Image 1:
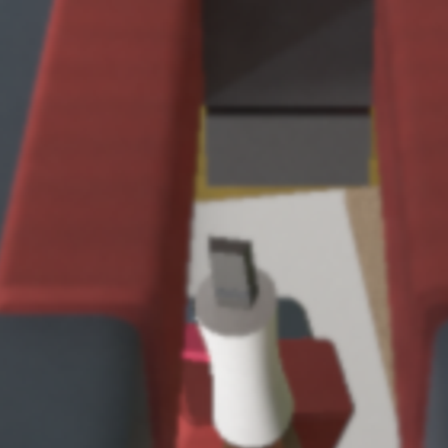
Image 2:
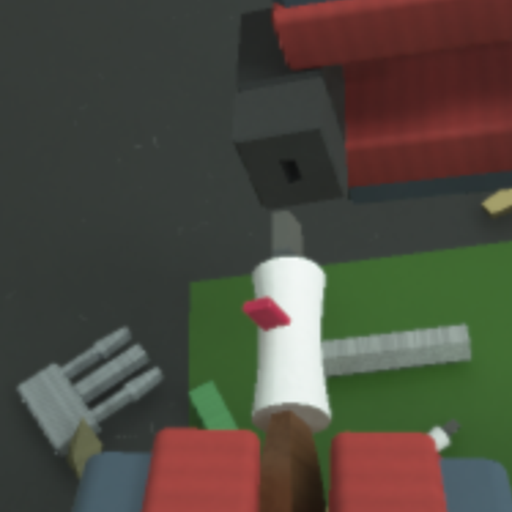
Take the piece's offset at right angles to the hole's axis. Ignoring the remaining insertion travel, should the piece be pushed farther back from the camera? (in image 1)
Yes.
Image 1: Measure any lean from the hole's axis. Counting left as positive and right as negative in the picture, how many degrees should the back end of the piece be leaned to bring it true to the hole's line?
5°
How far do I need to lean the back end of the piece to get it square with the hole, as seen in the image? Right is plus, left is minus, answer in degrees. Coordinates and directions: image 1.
-5°
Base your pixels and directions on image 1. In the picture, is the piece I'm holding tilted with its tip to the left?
Yes
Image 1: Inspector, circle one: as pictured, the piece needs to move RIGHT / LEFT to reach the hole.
Right
